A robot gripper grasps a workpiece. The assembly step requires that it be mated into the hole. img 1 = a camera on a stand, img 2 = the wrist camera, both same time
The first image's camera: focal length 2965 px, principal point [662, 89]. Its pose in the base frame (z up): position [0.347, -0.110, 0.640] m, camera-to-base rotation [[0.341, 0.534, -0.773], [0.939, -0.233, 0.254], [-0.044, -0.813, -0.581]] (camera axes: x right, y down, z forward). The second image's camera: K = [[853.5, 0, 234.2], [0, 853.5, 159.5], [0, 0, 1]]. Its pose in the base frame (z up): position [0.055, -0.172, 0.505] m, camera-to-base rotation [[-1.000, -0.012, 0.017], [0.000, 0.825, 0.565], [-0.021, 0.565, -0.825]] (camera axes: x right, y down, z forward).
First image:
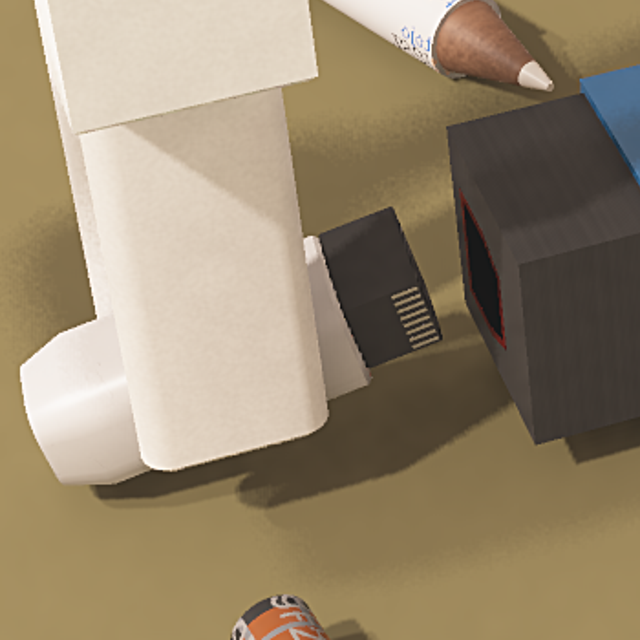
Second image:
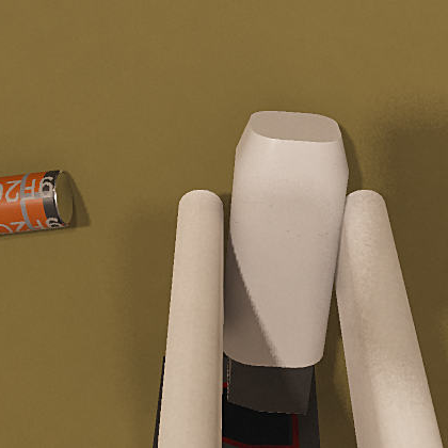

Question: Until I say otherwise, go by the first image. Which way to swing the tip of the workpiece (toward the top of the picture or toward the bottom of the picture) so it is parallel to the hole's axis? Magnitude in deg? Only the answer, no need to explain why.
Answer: down, 7°
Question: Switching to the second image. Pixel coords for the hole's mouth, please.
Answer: [254, 411]
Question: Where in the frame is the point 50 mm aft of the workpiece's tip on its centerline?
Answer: [293, 136]
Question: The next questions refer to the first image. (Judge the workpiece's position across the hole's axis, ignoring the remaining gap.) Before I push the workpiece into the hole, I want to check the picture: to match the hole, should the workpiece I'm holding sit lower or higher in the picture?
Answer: lower
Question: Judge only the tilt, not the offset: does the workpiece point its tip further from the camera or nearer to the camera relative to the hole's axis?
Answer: nearer
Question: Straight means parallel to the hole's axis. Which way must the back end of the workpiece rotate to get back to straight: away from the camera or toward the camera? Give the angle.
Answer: Toward the camera, 11°
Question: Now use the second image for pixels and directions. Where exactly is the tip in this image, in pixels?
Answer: [265, 387]
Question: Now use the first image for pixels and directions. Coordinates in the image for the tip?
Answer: [420, 278]
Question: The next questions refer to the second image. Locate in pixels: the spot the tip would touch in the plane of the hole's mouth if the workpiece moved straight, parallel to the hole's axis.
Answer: [264, 414]
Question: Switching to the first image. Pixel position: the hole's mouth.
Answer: [483, 276]
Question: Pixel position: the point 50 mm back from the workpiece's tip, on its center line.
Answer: [57, 420]
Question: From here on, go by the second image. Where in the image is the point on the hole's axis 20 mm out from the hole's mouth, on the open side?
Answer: [255, 338]
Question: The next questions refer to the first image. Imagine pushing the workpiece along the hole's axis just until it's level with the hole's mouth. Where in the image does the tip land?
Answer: [478, 263]
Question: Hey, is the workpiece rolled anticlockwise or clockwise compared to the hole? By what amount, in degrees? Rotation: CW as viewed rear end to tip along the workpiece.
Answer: anticlockwise, 1°
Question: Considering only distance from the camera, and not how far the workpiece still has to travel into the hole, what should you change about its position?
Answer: Move it closer to the camera
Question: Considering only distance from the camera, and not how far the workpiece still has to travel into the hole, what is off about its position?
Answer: It is too far from the camera
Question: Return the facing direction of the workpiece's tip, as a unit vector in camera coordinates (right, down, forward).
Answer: [0.93, -0.36, 0.06]
